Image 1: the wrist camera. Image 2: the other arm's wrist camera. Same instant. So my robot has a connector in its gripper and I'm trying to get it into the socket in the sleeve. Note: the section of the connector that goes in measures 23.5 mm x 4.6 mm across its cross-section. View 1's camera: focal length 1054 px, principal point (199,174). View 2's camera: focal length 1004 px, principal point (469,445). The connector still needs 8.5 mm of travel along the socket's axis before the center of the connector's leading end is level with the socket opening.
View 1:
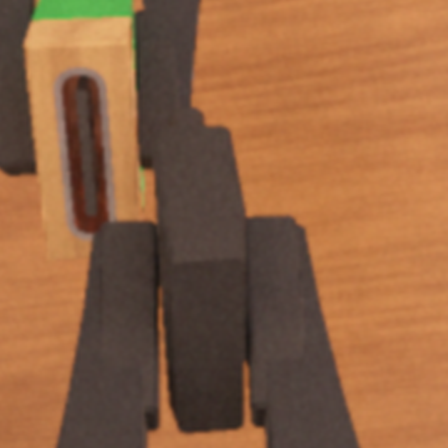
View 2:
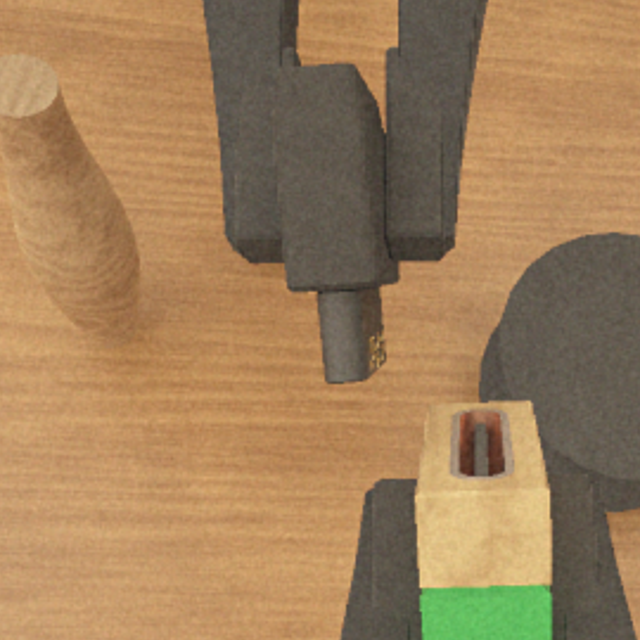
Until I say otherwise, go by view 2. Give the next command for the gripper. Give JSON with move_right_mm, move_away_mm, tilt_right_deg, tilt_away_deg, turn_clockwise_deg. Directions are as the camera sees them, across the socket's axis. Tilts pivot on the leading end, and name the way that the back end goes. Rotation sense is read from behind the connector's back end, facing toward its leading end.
{"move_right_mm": 13.5, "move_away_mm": -1.3, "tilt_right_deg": 2, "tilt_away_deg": -9, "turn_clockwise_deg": 0}
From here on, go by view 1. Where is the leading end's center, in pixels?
(188,183)
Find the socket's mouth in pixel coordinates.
(86,157)
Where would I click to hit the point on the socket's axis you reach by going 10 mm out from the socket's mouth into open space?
(81,190)
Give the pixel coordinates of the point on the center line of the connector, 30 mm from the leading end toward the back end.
(209,346)
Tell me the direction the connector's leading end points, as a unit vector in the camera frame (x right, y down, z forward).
[-0.08, -0.56, 0.82]
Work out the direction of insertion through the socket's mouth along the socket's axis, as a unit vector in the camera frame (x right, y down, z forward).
[-0.04, -0.44, 0.90]
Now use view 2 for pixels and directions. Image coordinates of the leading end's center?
(358,371)
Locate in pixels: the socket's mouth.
(480,440)
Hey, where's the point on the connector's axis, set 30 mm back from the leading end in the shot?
(333,95)
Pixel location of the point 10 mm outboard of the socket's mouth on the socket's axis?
(478,356)
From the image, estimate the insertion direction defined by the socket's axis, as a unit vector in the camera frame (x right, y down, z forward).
[0.03, 0.95, 0.32]
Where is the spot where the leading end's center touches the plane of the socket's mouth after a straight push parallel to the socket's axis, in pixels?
(363,443)
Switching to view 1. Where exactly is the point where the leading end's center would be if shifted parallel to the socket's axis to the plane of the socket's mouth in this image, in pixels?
(186,155)
